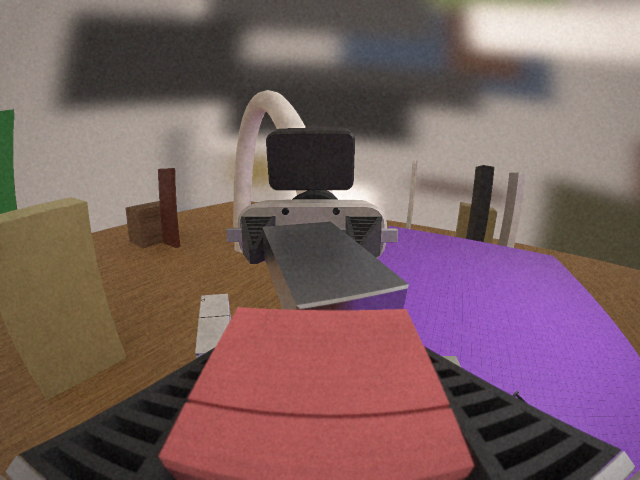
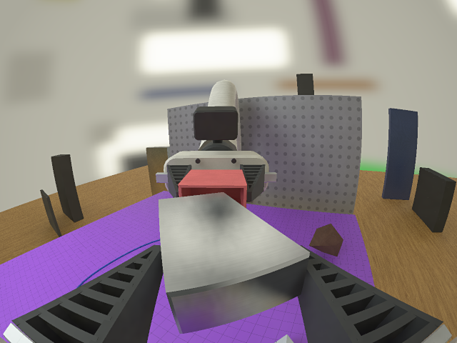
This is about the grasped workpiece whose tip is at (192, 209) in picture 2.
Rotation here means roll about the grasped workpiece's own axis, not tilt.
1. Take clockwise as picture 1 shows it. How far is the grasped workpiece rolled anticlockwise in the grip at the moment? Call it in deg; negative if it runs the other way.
-2
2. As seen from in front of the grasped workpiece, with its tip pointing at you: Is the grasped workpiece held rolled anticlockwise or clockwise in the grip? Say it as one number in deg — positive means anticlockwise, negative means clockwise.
-2
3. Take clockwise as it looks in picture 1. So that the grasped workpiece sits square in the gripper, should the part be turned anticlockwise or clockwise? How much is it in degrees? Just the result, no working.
anticlockwise, 2°
